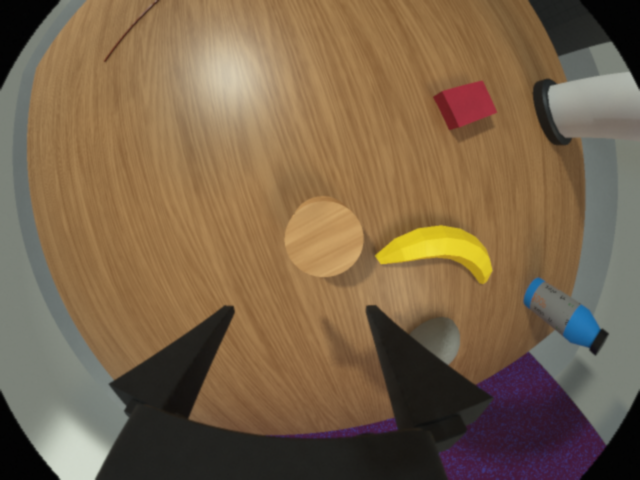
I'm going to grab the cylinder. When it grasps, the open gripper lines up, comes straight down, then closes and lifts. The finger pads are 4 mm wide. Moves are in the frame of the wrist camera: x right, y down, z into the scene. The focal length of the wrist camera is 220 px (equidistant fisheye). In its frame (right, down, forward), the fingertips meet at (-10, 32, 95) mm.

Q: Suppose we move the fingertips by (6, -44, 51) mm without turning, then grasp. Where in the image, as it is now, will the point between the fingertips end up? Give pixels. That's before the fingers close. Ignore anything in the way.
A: (314, 221)

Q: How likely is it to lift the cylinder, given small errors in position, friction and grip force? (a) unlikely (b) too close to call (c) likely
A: b
